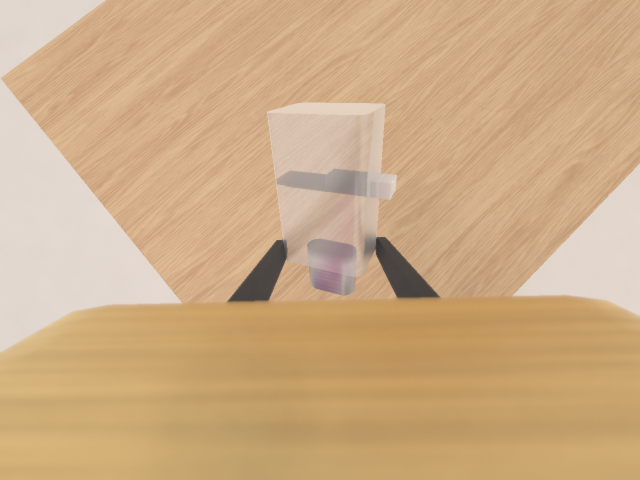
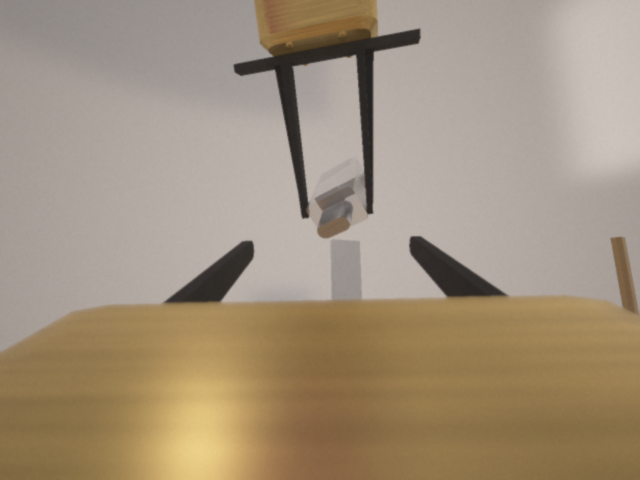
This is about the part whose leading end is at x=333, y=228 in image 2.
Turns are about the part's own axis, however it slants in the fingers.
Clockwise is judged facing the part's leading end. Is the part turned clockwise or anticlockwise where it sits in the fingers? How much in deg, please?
anticlockwise, 23°
